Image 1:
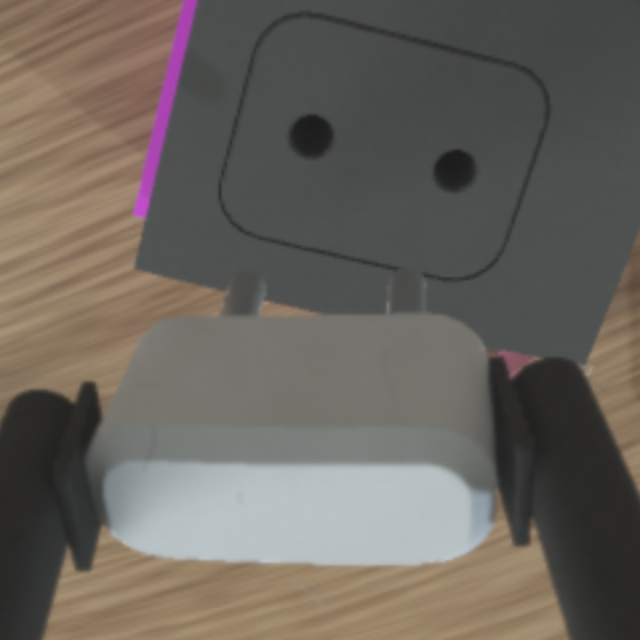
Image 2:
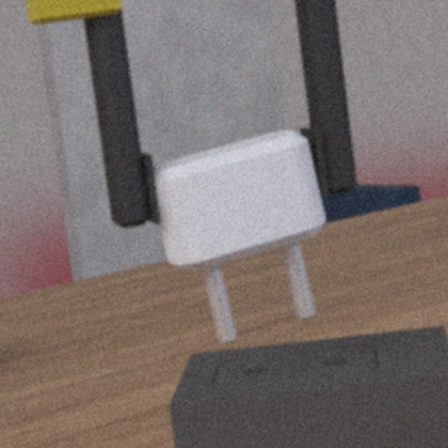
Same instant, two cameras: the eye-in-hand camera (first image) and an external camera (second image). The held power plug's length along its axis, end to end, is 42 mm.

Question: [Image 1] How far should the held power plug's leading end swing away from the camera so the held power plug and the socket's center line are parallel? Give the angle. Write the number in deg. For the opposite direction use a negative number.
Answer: 1
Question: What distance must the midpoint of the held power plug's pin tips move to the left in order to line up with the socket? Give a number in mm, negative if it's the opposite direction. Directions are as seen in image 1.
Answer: -9
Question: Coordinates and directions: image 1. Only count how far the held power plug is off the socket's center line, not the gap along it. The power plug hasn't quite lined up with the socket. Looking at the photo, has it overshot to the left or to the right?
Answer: It has overshot to the left.
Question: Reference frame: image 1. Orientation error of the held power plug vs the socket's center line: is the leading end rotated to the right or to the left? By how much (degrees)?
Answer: Right, 7°
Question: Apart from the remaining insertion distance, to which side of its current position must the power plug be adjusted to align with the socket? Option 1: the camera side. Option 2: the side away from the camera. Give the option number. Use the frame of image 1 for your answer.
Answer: 1
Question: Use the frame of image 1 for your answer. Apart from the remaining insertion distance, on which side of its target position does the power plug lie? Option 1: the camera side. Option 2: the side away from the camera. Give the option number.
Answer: 2
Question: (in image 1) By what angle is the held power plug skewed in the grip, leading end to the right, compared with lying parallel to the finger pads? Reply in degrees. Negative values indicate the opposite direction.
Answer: 7
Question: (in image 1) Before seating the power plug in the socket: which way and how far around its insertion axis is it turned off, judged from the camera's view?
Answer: counterclockwise 19°
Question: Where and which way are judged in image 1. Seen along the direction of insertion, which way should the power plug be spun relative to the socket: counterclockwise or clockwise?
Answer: It should be spun clockwise.
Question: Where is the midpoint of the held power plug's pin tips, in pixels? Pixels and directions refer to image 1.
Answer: (327, 283)
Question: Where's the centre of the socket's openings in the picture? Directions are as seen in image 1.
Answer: (384, 153)
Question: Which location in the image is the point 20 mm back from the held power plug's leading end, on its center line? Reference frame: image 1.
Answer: (310, 376)
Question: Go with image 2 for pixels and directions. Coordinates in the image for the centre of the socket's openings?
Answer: (295, 366)
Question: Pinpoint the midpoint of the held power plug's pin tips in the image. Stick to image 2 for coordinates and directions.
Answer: (268, 329)
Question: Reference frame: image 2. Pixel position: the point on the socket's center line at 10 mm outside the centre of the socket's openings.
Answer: (289, 325)
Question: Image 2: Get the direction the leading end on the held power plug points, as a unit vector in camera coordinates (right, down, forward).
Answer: [0.24, 0.96, 0.17]
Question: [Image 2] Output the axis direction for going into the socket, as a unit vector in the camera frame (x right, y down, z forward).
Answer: [0.13, 0.98, 0.12]
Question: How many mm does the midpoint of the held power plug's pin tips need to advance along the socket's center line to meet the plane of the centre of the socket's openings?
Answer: 12 mm
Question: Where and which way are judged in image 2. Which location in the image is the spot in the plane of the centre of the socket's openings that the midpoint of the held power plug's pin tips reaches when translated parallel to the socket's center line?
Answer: (275, 382)
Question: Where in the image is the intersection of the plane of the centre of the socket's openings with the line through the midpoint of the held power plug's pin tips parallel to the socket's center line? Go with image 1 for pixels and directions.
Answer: (324, 240)
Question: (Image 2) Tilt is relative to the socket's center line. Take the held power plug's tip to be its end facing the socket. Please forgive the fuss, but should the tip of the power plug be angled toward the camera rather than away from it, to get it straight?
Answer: Yes
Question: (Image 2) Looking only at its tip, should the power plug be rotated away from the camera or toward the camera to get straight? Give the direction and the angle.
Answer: Toward the camera, 3°
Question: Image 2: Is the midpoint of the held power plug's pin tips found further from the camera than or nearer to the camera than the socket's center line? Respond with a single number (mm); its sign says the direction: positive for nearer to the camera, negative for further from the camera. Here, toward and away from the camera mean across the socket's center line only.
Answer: 13
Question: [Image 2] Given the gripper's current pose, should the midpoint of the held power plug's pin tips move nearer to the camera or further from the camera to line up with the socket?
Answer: Further
